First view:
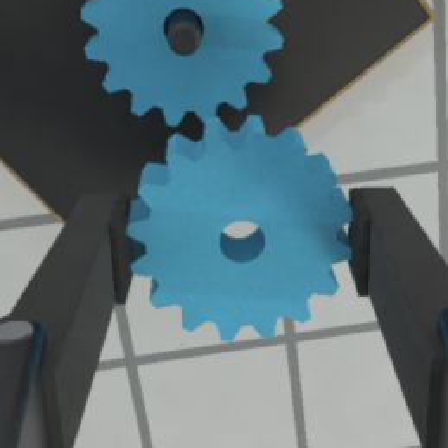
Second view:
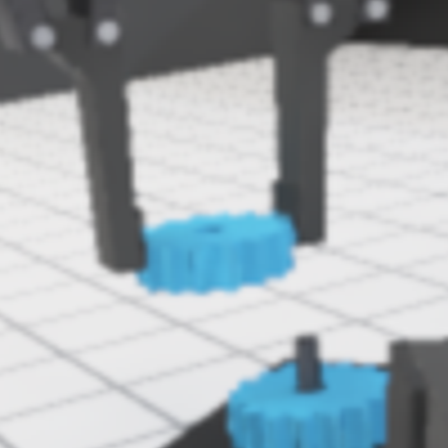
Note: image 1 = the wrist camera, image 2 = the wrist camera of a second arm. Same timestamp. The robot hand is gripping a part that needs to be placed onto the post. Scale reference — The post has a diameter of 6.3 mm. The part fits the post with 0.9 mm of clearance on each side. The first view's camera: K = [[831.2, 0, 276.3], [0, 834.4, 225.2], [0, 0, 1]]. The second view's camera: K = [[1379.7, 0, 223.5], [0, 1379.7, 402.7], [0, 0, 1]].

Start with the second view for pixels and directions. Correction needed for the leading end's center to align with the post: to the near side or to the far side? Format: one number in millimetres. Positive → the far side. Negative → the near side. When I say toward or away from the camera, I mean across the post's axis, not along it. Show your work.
Leading end at [215, 274], post at [305, 336]
Gap along the axis ≈ 10.5 mm
Pushed straight on, it lands at [220, 314]
Its miss has a component of 31.0 px to the far side
Scale that way ≈ 1.19 px/mm
Offset = 31.0 / 1.19 = 26.1 mm
=> -26.1
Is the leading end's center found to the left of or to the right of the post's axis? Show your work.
Leading end at [215, 274], post at [305, 336]
Gap along the axis ≈ 10.5 mm
Pushed straight on, it lands at [220, 314]
Its miss has a component of 82.6 px left
Scale that way ≈ 4.07 px/mm
Offset = 82.6 / 4.07 = 20.3 mm
=> left
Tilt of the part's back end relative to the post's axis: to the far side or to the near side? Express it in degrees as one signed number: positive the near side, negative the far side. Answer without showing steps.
0
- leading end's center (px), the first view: [239, 218]
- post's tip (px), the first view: [184, 40]
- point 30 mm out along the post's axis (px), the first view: [185, 74]
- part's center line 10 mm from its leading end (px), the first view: [241, 238]
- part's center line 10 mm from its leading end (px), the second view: [211, 235]
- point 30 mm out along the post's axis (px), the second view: [293, 211]
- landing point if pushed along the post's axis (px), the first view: [235, 198]
